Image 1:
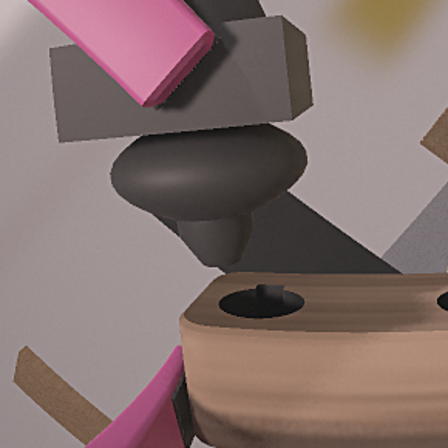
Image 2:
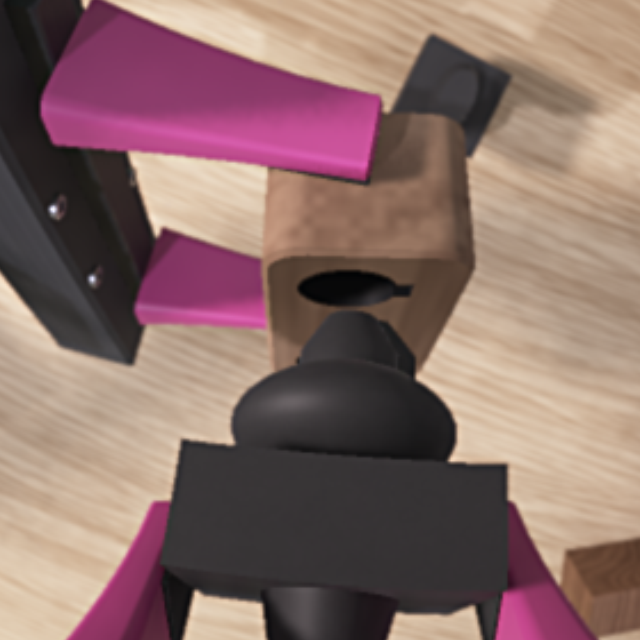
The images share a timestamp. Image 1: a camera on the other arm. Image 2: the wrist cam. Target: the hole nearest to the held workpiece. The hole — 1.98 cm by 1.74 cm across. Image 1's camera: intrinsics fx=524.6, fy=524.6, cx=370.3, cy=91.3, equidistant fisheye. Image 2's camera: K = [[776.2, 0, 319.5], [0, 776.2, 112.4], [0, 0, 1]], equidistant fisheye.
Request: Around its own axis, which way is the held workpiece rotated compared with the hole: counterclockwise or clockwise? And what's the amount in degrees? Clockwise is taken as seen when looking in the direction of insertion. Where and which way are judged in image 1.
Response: 1° counterclockwise
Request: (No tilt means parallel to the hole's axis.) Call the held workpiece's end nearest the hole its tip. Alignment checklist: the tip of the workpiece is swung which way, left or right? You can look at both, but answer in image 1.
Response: right
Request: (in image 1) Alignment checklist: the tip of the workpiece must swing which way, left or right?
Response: left
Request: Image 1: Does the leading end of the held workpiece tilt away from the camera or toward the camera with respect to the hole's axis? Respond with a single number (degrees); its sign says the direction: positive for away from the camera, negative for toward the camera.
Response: 2
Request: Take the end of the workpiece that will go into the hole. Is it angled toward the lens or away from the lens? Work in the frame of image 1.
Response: Away from the lens
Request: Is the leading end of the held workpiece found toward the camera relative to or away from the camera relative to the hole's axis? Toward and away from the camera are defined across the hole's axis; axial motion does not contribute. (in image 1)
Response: Away
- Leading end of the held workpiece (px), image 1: (222, 260)
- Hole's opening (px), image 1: (261, 302)
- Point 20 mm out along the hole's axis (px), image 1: (257, 205)
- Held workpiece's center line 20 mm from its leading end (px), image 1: (206, 162)
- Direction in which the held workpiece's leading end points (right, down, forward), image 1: [0.10, 0.99, 0.04]
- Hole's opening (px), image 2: (347, 289)
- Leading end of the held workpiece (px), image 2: (352, 321)
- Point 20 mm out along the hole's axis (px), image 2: (346, 402)
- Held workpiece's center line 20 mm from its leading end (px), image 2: (342, 441)
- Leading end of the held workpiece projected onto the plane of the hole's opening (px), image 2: (352, 272)
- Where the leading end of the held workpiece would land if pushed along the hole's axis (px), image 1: (224, 299)
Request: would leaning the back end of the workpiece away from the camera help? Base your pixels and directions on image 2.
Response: yes
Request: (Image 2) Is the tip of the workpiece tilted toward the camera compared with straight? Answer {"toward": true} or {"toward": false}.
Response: {"toward": false}
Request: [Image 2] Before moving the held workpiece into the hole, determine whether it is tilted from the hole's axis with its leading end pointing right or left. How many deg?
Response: 4° right
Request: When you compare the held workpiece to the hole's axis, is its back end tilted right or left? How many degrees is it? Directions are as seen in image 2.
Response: 4° left
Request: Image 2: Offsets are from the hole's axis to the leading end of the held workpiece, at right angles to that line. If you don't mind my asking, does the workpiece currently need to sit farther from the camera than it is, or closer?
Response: farther
